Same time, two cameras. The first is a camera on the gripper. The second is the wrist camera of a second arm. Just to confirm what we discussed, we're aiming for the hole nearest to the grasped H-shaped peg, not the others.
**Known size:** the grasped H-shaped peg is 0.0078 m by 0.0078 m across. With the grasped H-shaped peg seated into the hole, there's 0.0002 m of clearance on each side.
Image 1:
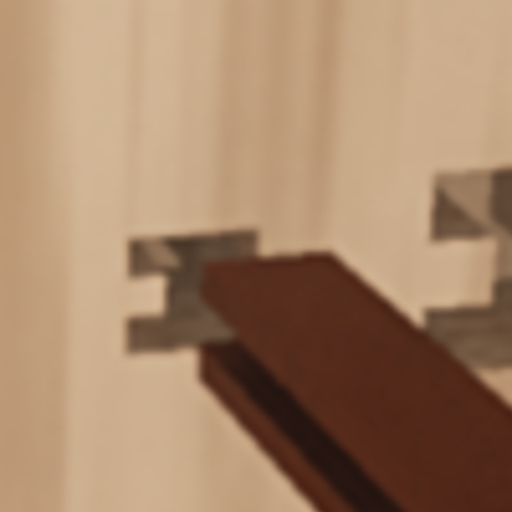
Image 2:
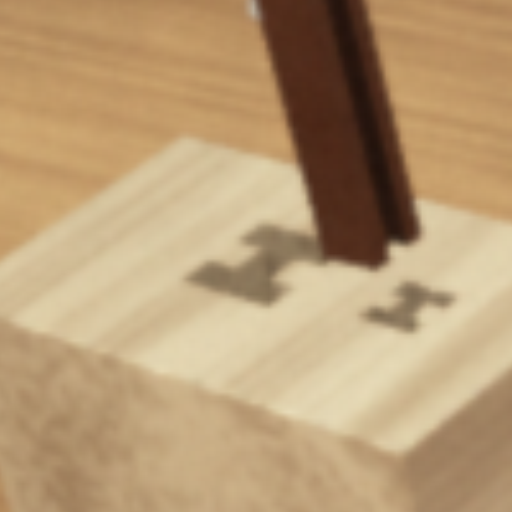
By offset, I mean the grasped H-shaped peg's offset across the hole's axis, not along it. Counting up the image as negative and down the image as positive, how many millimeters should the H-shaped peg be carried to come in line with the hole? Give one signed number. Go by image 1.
+1.1 mm
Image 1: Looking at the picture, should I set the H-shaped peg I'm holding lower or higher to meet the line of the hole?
lower
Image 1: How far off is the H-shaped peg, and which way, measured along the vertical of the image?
1.1 mm toward the top
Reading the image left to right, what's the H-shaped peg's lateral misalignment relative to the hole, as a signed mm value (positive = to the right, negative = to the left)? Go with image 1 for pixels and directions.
+2.6 mm
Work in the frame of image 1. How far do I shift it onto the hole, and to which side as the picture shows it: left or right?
2.6 mm to the left
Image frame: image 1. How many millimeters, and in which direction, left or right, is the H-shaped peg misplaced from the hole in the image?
2.6 mm, right
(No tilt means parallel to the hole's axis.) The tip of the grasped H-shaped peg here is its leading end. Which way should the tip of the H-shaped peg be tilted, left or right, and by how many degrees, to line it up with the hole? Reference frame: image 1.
Right, 4 degrees
